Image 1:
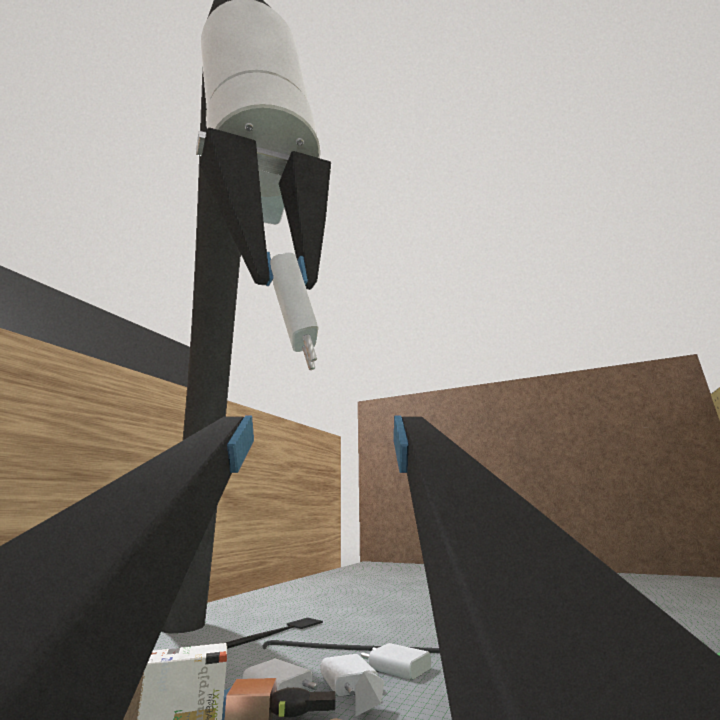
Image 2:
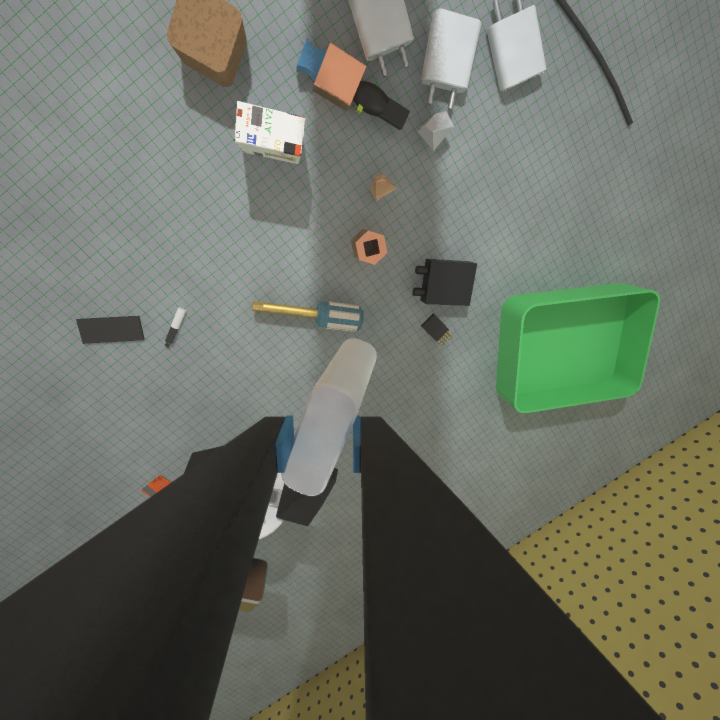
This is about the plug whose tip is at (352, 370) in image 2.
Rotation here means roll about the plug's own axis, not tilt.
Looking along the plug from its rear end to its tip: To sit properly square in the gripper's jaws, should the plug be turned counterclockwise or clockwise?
counterclockwise
